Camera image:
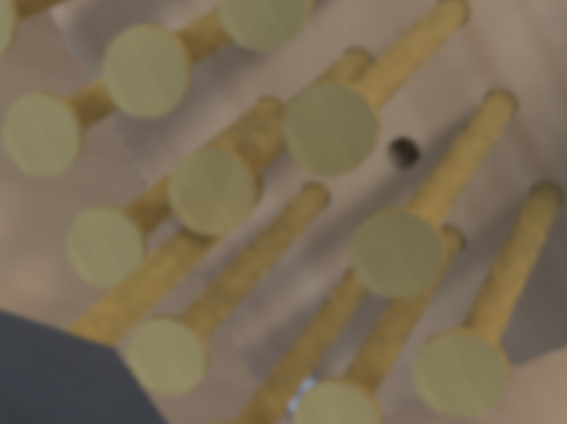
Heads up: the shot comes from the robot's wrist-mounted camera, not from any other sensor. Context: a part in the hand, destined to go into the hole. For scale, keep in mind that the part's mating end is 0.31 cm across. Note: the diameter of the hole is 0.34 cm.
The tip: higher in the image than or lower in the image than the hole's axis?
higher
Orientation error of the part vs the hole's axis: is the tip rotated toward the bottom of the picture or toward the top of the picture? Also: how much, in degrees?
0°
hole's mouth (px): (402, 153)
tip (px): (261, 177)
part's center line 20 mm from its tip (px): (188, 246)
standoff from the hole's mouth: 22.1 mm
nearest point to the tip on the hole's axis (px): (349, 218)
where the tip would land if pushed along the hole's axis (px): (325, 117)
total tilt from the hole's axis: 0°
